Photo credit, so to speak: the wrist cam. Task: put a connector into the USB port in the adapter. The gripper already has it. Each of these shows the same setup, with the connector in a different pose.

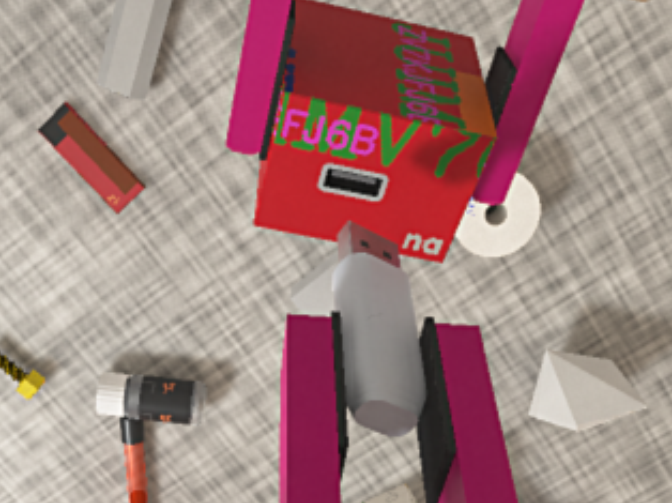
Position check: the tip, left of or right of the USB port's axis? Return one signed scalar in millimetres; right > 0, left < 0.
2.7

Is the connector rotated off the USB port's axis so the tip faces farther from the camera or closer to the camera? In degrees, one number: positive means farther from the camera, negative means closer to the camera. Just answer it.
-1

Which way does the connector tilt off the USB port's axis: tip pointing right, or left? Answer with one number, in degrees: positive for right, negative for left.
-2

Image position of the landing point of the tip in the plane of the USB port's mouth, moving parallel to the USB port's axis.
(365, 186)

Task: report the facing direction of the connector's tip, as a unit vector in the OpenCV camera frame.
[0.00, -0.74, 0.68]

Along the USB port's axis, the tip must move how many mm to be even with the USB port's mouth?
19.0 mm

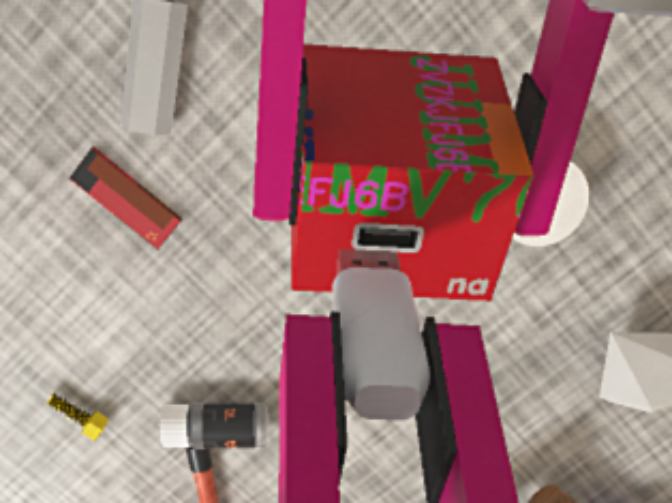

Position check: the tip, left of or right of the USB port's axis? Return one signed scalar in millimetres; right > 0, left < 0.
-4.7

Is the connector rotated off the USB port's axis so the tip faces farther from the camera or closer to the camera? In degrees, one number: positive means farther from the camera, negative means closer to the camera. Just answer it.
11

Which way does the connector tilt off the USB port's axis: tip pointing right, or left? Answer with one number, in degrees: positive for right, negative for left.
-2

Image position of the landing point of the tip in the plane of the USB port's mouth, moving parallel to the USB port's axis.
(365, 242)

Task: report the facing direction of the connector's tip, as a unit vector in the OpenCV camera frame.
[0.00, -0.61, 0.79]

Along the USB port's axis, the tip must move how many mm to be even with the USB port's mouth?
5.4 mm

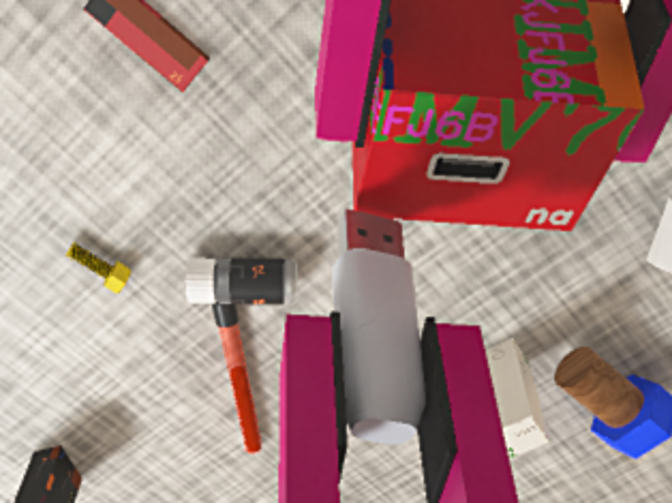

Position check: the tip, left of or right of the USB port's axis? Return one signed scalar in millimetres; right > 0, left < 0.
-19.0

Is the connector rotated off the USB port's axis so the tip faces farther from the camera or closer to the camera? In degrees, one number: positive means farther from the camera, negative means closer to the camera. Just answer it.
6

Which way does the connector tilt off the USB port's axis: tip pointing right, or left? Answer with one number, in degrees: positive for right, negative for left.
-2

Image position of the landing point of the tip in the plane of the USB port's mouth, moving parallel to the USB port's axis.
(369, 209)

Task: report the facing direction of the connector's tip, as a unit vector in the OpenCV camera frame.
[0.00, -0.84, 0.54]

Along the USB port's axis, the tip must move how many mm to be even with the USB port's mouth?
2.9 mm

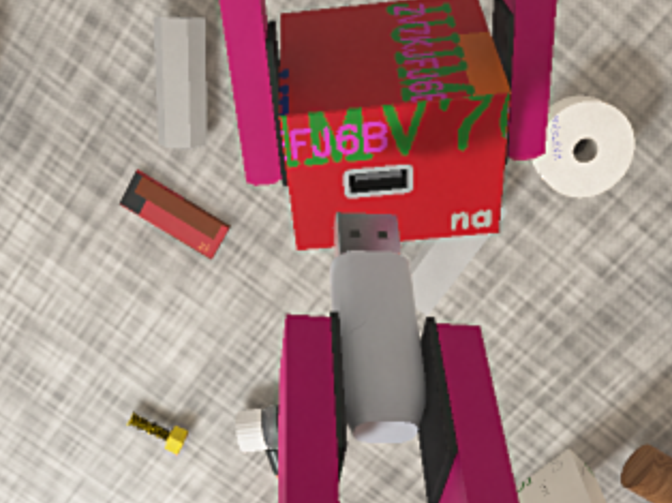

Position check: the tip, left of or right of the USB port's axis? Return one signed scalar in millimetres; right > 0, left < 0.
-3.6

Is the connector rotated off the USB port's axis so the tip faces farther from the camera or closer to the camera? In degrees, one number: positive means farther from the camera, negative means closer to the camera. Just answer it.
-10

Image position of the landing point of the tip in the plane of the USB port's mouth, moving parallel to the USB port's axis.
(360, 176)

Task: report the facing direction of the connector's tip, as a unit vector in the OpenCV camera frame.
[-0.02, -0.85, 0.53]

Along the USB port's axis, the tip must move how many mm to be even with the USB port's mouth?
15.3 mm

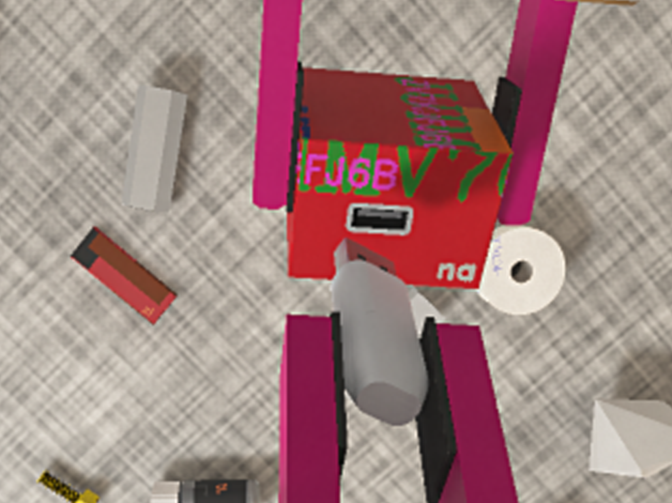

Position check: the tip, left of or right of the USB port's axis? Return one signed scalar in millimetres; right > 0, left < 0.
-4.7

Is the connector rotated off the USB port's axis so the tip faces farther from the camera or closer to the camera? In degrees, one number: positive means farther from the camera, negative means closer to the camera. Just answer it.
0

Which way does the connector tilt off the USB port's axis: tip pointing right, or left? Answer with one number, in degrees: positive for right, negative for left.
0

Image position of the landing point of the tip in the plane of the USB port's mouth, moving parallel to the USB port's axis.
(357, 217)

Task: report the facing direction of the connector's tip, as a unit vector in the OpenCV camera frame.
[-0.01, -0.62, 0.78]

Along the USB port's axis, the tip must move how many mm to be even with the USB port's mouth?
17.7 mm

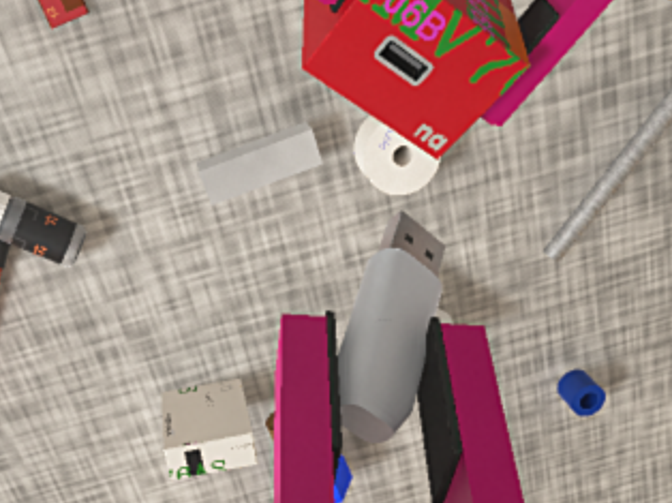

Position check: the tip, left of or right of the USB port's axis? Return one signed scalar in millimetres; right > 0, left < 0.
-1.1

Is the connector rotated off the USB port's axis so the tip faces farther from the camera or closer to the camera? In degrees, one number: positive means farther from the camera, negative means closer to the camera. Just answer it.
0

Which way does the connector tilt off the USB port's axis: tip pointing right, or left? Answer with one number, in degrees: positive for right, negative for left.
14

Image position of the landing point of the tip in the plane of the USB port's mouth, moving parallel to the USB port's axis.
(399, 65)

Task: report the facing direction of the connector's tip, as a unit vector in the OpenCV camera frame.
[0.27, -0.77, 0.58]

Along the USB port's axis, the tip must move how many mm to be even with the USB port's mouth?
63.7 mm

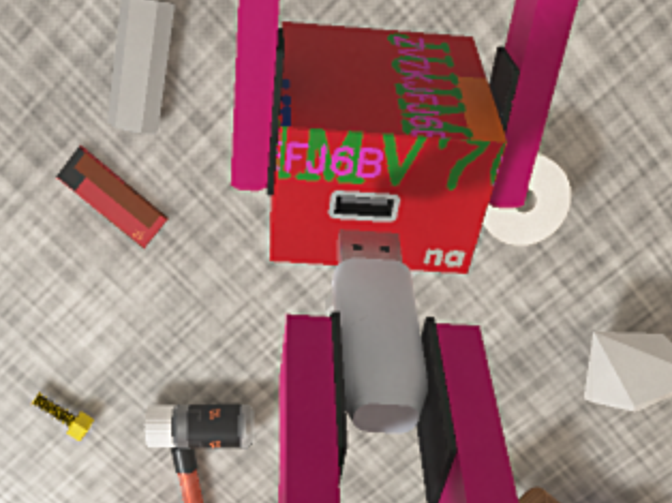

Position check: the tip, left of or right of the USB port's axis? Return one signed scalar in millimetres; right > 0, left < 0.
0.0

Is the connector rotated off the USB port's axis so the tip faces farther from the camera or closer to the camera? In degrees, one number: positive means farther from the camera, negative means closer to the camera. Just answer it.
0

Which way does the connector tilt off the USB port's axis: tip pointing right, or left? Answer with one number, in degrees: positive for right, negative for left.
0

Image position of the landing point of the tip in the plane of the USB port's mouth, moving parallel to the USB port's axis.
(364, 206)

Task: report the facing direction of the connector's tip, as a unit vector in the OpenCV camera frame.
[0.00, -0.74, 0.68]

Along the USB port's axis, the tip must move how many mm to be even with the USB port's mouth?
11.3 mm

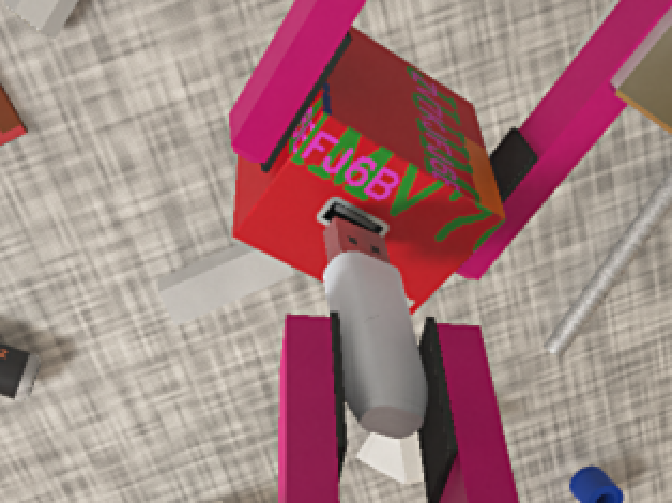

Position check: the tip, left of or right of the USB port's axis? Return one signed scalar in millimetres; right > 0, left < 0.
0.0

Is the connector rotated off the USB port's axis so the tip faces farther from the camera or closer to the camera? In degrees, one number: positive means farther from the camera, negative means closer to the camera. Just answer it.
-3

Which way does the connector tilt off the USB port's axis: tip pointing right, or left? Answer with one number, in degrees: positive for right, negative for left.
-4

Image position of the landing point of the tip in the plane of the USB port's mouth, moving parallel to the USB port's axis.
(352, 222)

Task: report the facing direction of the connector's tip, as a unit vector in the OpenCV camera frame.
[-0.08, -0.77, 0.64]

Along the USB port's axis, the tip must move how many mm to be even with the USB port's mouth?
3.9 mm
